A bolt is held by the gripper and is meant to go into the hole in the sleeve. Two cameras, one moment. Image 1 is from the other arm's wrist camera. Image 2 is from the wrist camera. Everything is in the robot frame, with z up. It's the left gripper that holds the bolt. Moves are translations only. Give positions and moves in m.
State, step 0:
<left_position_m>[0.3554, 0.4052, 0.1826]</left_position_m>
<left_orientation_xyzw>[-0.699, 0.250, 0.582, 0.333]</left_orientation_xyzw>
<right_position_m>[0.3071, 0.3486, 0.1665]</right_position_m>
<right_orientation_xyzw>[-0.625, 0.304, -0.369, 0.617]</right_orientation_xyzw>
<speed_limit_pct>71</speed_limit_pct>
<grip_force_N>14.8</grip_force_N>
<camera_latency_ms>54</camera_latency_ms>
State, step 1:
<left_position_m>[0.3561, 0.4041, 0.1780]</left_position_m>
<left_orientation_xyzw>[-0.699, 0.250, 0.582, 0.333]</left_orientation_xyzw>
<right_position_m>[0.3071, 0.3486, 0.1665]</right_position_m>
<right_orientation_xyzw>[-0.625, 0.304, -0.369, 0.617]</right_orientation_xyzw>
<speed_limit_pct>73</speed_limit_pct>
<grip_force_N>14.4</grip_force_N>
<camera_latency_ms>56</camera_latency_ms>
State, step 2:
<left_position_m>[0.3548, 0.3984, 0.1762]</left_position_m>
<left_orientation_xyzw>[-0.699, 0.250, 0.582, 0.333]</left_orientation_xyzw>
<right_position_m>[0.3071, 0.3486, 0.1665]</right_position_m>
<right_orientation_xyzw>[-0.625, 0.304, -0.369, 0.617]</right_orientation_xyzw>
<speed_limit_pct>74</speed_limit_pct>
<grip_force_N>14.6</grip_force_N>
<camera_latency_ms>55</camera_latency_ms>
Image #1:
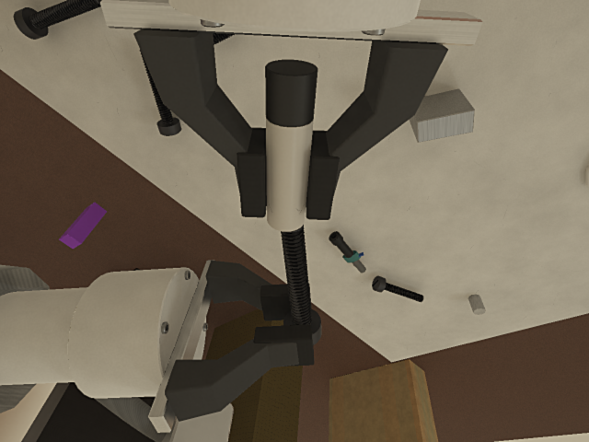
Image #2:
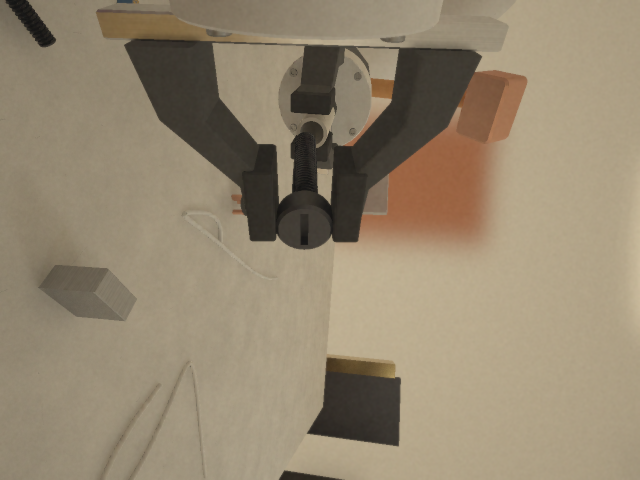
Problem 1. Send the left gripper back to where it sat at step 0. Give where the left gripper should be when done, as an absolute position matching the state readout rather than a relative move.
[0.3554, 0.4052, 0.1826]

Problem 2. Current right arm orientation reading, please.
[-0.625, 0.304, -0.369, 0.617]
